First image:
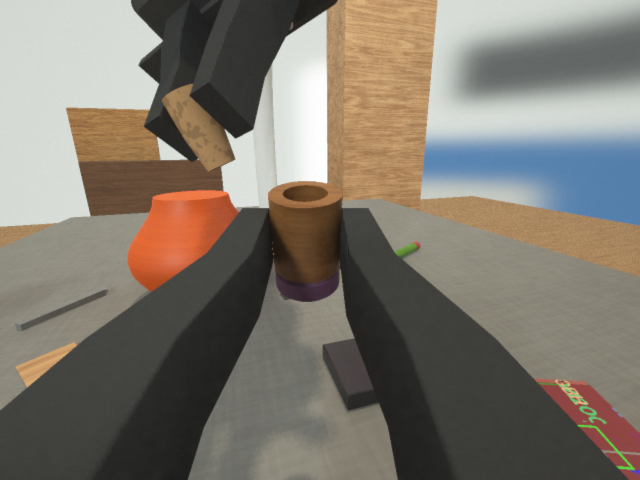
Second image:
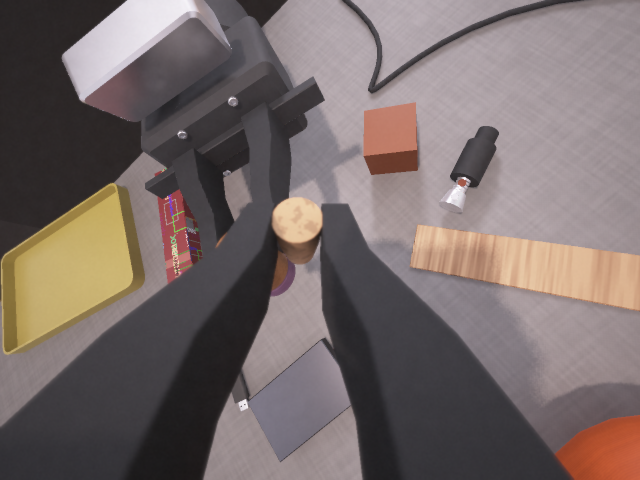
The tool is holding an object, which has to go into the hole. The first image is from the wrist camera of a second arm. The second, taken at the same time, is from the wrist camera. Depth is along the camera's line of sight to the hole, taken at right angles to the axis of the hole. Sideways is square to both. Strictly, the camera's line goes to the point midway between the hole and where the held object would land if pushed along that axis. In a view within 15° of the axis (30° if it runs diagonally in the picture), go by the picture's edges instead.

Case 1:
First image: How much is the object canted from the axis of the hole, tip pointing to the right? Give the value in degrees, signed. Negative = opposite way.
21
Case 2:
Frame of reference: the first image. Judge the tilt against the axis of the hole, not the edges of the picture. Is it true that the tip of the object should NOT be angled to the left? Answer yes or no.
no
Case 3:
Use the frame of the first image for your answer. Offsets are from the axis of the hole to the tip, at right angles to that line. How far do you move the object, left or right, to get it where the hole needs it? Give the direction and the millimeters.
24.9 mm right
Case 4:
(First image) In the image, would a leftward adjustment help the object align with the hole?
No
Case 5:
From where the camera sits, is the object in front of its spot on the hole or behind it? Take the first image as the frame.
behind
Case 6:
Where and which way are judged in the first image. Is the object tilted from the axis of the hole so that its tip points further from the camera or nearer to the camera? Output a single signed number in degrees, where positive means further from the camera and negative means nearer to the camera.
-15
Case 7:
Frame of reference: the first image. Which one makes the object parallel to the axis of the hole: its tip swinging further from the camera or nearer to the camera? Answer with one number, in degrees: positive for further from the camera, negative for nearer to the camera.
15
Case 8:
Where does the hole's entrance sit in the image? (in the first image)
(305, 192)
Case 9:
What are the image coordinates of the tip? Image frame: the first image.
(222, 165)
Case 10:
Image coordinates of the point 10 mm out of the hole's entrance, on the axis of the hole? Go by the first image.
(304, 159)
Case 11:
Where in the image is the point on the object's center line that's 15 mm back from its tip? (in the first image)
(198, 121)
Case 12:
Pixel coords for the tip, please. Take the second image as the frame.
(300, 250)
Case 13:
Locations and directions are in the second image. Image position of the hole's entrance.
(234, 250)
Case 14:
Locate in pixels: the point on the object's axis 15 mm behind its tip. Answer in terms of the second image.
(298, 232)
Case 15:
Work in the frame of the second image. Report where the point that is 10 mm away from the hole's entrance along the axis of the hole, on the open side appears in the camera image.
(217, 241)
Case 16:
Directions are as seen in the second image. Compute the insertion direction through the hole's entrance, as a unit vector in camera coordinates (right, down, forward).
[0.40, 0.40, 0.82]
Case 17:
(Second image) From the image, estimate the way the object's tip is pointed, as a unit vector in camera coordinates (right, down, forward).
[-0.03, 0.40, 0.91]
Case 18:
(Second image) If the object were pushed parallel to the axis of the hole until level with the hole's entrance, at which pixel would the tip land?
(304, 254)
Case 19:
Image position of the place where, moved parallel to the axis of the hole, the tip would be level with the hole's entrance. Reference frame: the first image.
(223, 176)
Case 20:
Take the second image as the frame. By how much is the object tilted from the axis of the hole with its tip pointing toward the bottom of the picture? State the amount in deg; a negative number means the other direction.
13
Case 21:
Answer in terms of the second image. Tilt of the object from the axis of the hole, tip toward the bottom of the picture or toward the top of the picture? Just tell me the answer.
down
